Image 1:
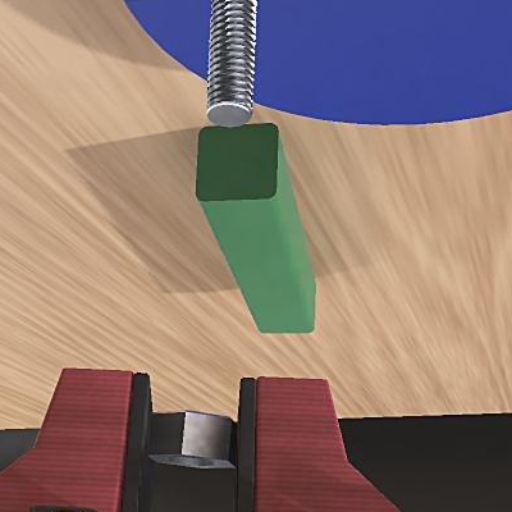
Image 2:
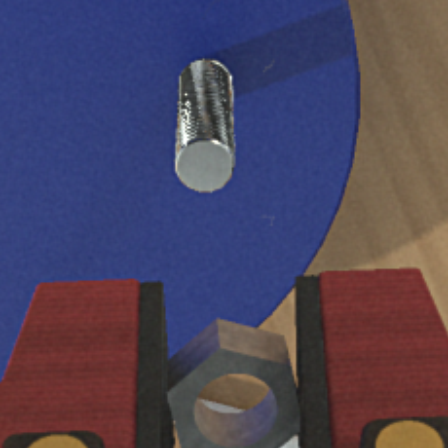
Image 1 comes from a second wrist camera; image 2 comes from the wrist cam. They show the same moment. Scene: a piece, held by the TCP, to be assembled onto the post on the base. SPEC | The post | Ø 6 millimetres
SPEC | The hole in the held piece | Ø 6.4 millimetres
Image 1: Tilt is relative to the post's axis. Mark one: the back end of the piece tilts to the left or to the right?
left

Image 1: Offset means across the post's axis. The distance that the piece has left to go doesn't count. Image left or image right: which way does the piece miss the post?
Image left

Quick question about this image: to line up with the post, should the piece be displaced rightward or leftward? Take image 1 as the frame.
It should be displaced rightward.

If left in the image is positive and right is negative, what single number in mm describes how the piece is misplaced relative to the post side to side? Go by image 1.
+2.3 mm

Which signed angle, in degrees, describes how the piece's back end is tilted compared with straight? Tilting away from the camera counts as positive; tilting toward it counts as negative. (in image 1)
+2°

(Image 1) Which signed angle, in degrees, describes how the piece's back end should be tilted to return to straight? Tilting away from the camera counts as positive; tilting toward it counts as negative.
-2°
